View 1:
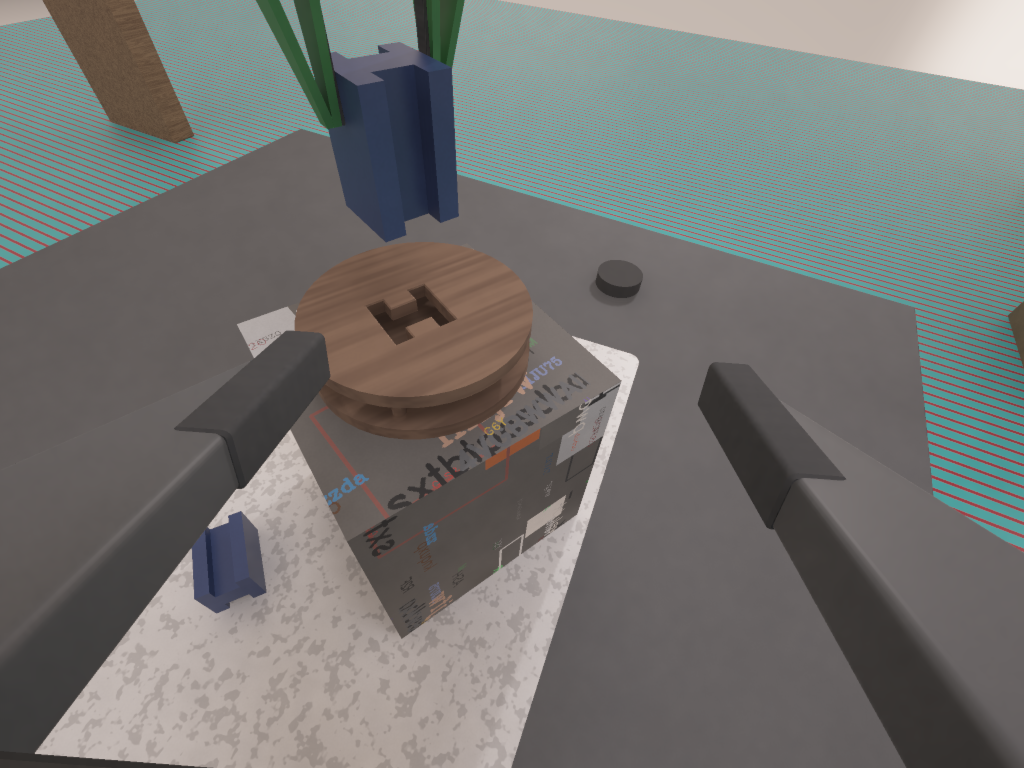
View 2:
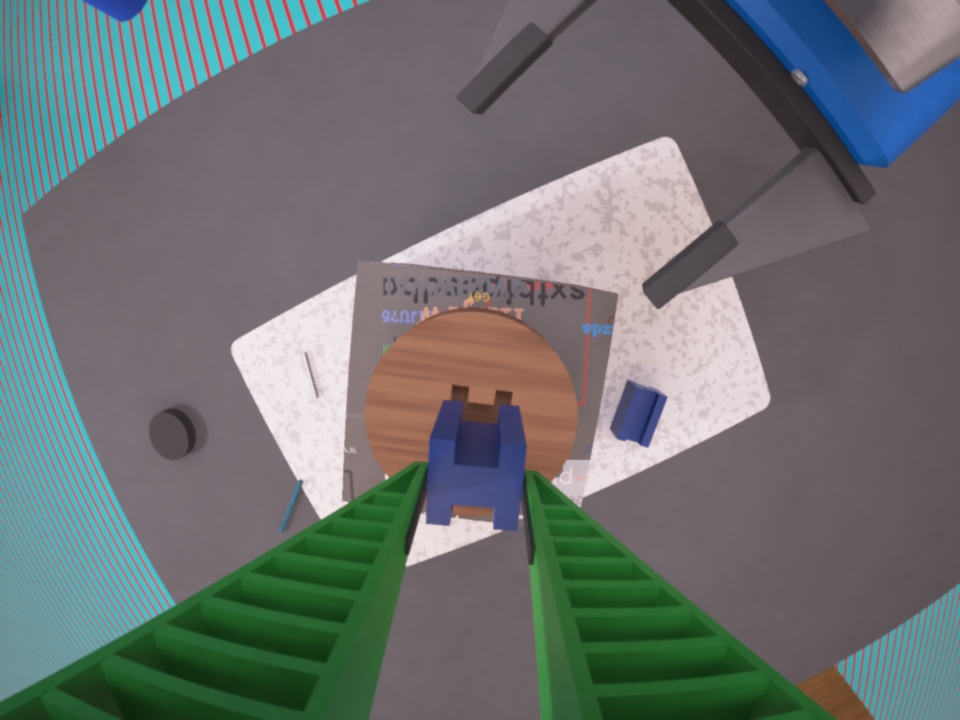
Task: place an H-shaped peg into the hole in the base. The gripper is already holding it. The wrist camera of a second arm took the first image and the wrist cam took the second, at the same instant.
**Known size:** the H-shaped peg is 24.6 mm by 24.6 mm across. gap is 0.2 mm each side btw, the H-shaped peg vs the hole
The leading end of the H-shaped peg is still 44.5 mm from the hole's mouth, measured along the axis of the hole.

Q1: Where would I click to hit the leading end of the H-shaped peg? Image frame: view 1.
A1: x=402, y=210
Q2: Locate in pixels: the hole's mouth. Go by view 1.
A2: x=410, y=312
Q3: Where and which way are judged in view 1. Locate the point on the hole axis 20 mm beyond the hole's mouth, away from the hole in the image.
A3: x=403, y=268
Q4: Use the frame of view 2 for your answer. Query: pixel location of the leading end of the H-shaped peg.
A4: x=478, y=438
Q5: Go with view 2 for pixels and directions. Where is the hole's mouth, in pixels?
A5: x=479, y=417
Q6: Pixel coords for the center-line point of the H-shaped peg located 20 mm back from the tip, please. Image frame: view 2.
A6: x=476, y=460
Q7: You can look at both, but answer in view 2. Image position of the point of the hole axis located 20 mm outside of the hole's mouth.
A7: x=477, y=432
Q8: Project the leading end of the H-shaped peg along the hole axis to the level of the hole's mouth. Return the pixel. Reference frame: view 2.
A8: x=481, y=403
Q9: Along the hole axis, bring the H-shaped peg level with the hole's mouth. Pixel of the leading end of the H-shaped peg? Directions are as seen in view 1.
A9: x=418, y=321
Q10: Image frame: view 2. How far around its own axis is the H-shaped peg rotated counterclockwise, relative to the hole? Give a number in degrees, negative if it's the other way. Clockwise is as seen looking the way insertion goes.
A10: 2.8
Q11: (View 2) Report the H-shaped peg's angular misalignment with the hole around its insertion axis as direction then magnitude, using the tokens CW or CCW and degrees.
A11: CCW 2.8
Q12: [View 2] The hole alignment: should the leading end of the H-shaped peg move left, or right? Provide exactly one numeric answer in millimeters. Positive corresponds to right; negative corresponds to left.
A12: 0
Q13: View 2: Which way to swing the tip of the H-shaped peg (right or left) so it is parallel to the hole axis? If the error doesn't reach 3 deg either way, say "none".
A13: none
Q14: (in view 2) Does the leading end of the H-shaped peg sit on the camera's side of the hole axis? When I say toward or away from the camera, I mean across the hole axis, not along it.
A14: Yes
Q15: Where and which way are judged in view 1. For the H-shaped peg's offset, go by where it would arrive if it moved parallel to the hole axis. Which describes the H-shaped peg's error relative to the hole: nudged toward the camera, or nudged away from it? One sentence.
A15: It's nudged toward the camera.
